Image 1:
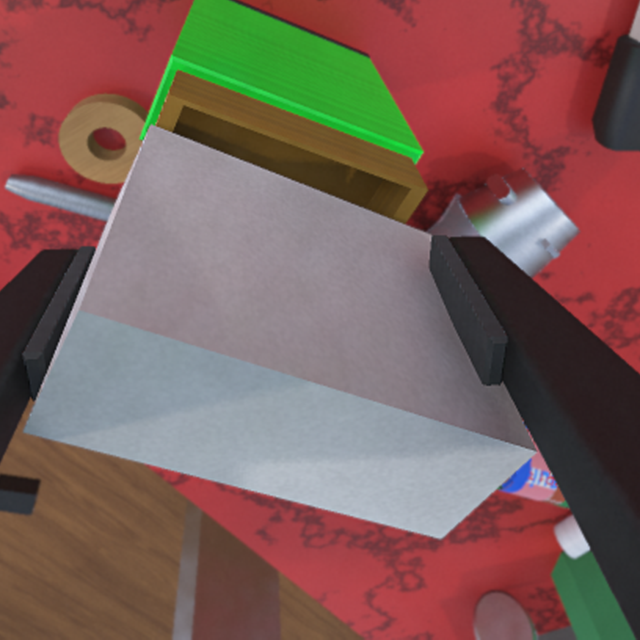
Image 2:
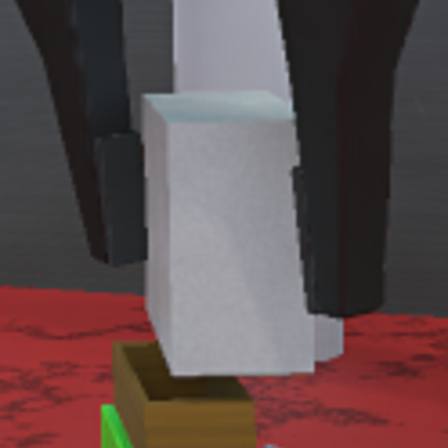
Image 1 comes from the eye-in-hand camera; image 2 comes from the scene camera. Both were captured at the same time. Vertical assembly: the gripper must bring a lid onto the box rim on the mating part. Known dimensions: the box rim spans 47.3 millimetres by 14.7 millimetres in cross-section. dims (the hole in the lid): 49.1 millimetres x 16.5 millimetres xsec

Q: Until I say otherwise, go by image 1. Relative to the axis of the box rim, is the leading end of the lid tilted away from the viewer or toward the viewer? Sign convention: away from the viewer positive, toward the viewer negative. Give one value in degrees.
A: 0

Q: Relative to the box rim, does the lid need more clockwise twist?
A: No.

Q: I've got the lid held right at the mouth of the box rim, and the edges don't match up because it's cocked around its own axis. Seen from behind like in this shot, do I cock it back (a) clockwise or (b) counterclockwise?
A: b

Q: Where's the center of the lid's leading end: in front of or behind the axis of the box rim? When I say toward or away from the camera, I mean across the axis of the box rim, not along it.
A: Behind

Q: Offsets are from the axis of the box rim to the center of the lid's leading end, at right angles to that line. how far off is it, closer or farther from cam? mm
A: farther, 6.3 mm

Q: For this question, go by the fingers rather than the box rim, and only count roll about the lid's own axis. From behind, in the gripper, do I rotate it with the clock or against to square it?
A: against

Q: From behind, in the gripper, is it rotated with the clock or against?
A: with

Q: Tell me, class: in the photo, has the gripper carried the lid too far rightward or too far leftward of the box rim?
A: It has carried it too far leftward.

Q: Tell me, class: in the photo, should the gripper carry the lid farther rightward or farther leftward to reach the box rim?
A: It should carry it farther rightward.
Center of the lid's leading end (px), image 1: (275, 224)
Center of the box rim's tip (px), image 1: (286, 178)
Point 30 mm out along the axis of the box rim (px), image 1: (302, 332)
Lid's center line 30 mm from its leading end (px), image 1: (286, 403)
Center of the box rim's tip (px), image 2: (178, 369)
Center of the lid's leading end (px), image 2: (224, 341)
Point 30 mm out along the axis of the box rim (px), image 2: (174, 163)
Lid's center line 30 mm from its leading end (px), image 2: (221, 134)
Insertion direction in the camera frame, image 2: [0.04, 0.99, 0.11]
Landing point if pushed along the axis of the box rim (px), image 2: (224, 367)
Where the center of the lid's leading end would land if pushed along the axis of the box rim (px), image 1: (274, 209)
